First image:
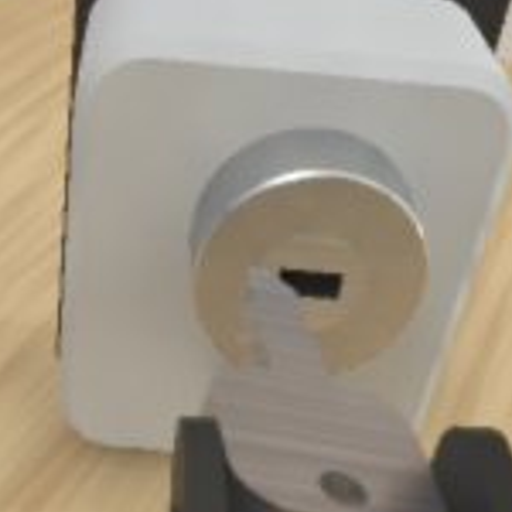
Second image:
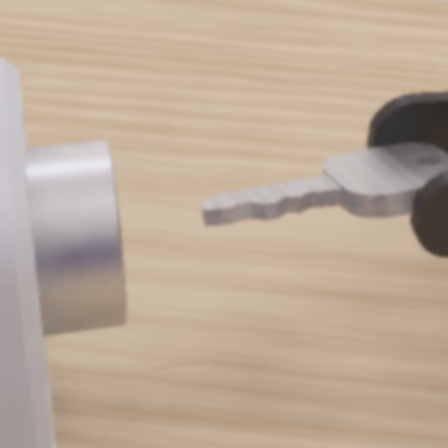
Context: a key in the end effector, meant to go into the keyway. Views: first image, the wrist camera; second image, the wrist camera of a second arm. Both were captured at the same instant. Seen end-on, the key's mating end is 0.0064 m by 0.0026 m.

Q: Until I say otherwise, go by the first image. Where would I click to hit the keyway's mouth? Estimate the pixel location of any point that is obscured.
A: (309, 284)
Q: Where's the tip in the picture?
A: (254, 279)
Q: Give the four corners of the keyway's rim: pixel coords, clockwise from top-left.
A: (280, 268), (344, 273), (337, 299), (274, 294)
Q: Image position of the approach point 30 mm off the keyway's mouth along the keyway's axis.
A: (340, 454)
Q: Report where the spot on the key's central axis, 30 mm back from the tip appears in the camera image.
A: (322, 474)
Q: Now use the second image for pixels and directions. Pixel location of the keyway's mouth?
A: (116, 232)
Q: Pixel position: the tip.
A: (203, 215)
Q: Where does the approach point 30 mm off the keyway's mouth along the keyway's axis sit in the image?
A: (323, 208)
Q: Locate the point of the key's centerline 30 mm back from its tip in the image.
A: (405, 176)
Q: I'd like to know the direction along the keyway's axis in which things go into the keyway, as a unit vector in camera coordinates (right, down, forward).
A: [-0.96, 0.09, -0.26]
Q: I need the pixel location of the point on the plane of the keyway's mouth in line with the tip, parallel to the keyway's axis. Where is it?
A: (119, 225)
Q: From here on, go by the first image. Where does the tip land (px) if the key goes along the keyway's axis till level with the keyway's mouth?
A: (248, 226)
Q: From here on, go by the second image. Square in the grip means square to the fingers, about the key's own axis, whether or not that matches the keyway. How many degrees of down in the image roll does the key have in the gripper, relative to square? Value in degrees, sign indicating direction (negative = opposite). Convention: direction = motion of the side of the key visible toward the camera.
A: -14
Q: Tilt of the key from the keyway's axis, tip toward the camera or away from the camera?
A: Toward
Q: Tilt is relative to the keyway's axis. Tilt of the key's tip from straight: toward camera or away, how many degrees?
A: Toward, 6°
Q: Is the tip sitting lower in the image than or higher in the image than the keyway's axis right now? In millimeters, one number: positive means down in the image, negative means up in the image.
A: -1
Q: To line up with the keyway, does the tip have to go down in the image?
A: Yes
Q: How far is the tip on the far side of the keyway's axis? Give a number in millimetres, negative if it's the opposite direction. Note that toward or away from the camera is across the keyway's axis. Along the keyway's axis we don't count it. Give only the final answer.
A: -10
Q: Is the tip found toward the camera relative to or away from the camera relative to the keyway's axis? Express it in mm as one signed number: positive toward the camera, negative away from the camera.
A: 10
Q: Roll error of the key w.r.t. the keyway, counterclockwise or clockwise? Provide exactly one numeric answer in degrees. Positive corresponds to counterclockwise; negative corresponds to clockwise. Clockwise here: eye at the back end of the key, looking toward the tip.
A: -11
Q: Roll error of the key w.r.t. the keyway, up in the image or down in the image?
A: Up
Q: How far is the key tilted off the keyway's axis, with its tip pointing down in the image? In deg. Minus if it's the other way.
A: 4
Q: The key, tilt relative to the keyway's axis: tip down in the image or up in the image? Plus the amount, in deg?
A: Down, 4 deg
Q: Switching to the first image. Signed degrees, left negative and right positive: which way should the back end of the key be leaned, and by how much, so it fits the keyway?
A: -7°
